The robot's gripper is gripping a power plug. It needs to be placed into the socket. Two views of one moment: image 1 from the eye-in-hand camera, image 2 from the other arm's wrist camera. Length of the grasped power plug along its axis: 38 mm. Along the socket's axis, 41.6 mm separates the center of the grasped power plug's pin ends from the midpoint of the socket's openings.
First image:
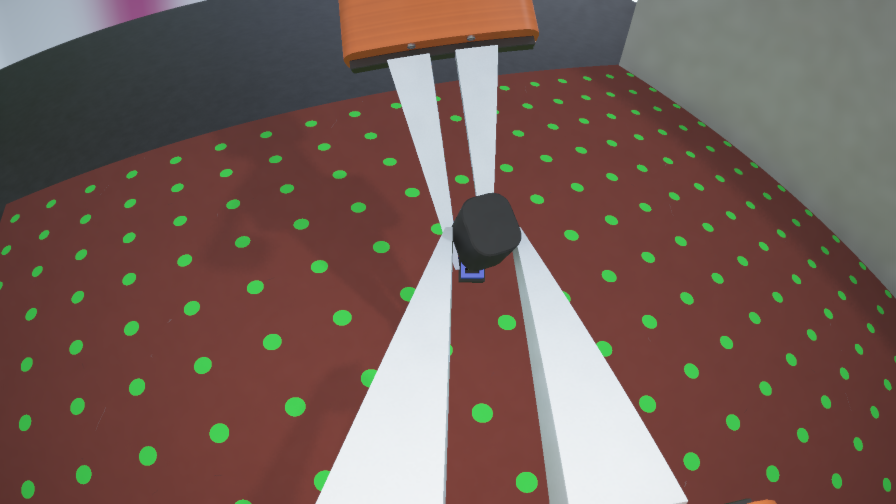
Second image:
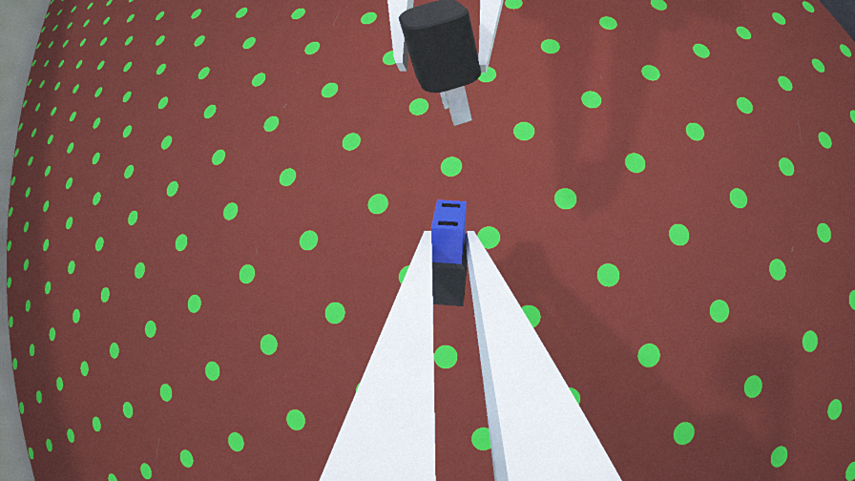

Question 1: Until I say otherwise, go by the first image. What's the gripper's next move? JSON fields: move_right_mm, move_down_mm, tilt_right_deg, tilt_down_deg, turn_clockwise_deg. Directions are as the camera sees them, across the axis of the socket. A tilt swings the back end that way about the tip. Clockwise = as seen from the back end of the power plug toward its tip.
{"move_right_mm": 2.5, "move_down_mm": -1.0, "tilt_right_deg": -11, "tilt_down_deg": 11, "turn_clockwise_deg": 19}
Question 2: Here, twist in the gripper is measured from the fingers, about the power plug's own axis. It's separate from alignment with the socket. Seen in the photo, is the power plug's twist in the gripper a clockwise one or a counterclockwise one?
It's a counterclockwise twist.
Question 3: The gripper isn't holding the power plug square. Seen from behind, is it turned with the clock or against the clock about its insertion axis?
It's turned against the clock.
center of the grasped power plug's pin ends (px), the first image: [469, 252]
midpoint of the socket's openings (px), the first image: [472, 258]
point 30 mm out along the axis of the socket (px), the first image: [474, 253]
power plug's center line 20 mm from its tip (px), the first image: [480, 238]
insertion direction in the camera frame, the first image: [0.03, 0.10, 0.99]
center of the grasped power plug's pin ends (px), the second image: [457, 114]
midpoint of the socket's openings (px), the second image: [449, 214]
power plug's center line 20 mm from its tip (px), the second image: [445, 63]
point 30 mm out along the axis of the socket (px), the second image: [450, 145]
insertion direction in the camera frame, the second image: [0.02, 0.79, 0.61]
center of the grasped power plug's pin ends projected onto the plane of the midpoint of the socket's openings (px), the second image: [456, 213]
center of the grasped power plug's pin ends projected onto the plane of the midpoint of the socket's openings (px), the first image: [467, 260]
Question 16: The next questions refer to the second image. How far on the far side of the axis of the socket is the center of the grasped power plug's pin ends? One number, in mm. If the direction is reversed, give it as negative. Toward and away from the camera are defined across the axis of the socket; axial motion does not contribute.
1
